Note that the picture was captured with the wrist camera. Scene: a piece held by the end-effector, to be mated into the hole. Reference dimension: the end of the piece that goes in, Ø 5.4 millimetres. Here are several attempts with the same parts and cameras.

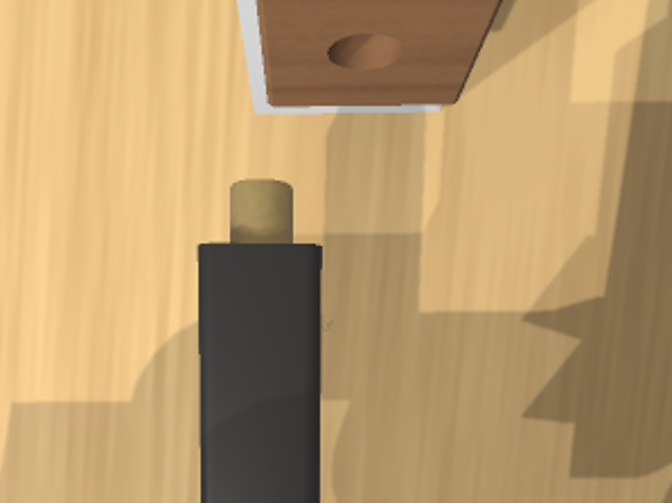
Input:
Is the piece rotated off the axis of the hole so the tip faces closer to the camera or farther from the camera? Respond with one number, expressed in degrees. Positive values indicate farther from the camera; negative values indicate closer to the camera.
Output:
-3
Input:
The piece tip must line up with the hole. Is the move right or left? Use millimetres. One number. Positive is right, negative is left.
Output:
8.7

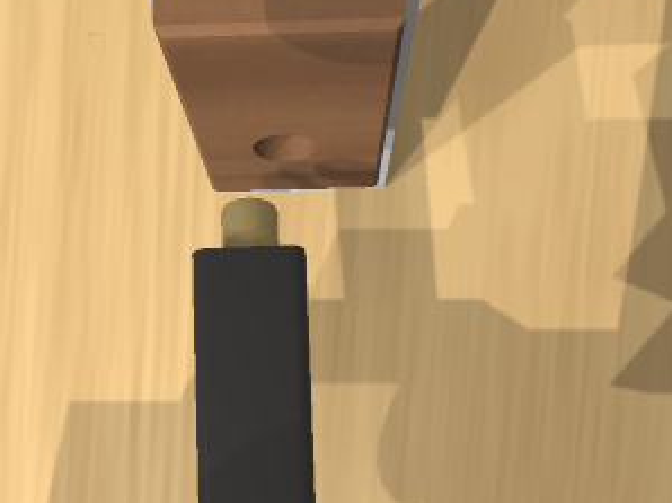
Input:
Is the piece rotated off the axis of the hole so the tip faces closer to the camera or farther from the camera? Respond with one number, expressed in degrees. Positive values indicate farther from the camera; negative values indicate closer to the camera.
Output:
7
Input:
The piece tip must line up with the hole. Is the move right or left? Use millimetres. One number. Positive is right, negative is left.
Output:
3.5

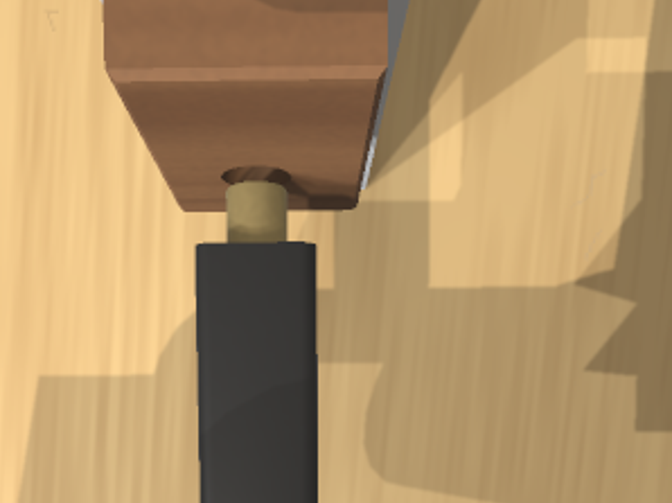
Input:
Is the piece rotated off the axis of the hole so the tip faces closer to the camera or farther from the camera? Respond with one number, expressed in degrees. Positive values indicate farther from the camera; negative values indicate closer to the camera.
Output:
0
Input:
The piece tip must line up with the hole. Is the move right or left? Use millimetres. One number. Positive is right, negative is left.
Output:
0.0

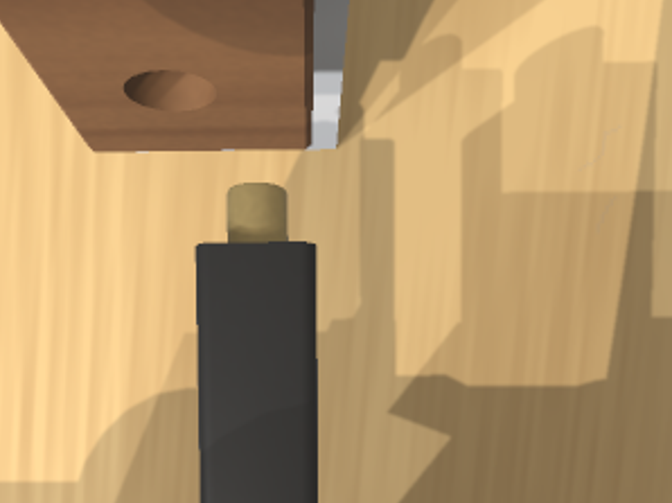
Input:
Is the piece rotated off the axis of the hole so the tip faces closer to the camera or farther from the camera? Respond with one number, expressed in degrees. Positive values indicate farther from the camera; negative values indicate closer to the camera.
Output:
0
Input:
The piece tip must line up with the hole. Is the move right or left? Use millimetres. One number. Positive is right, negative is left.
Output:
-6.4

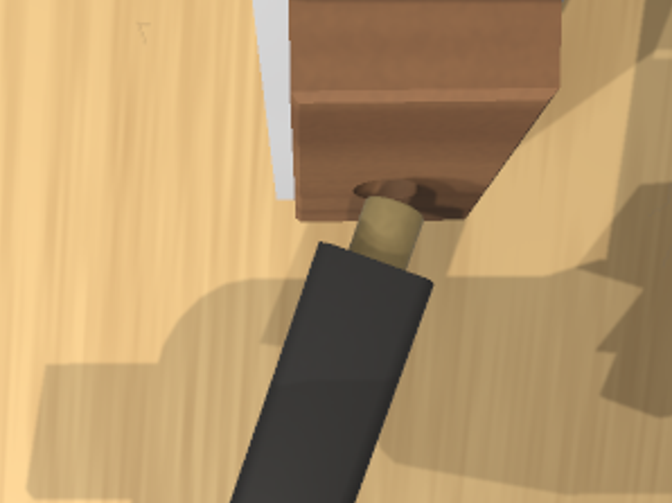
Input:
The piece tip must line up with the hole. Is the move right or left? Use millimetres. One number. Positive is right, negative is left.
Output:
-0.7

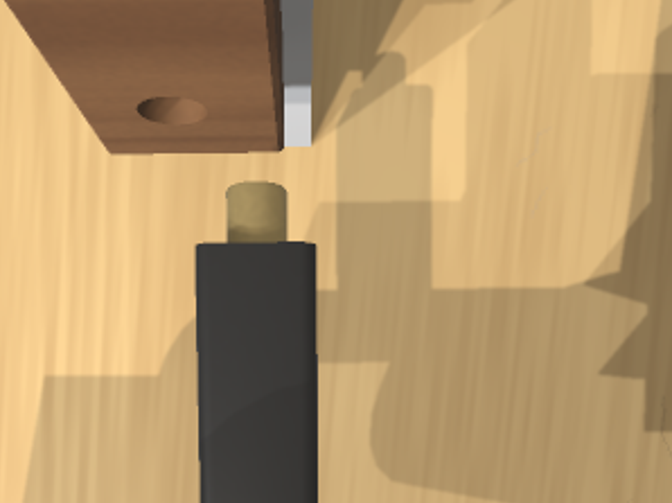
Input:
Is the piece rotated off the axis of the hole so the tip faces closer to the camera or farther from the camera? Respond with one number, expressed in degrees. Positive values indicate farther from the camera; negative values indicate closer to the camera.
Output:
0
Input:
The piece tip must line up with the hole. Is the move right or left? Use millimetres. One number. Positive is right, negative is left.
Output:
-7.2

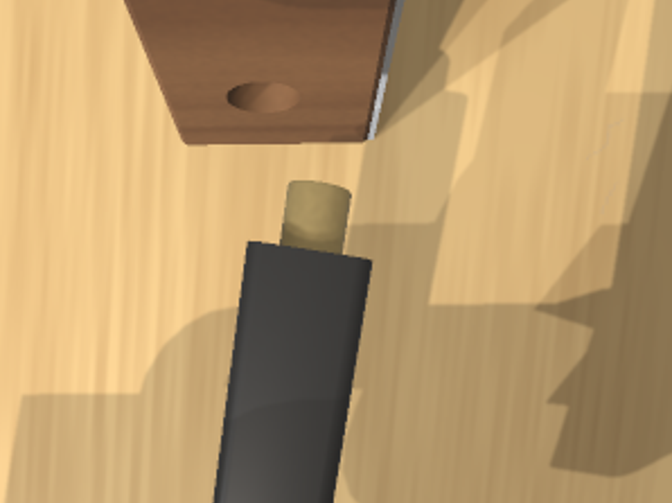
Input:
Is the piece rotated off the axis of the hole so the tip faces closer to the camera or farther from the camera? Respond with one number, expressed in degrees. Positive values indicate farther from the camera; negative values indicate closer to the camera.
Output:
-7
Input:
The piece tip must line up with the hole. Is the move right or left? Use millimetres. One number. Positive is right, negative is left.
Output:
-4.6

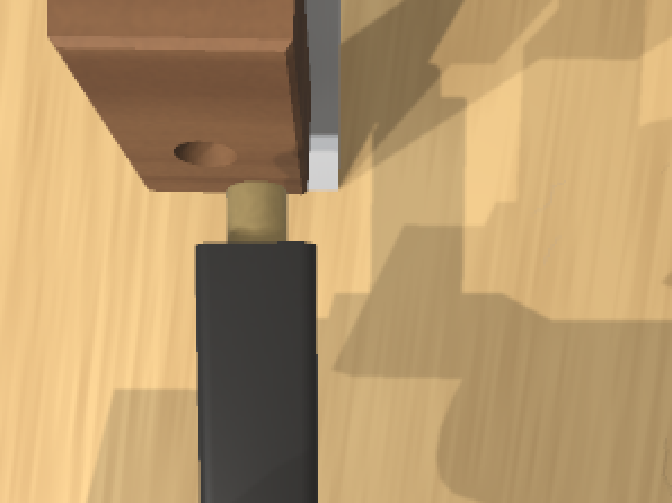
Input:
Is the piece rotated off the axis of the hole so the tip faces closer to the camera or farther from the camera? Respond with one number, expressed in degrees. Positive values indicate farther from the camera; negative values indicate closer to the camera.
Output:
-2
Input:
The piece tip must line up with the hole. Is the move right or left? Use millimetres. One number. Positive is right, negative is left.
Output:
-4.8
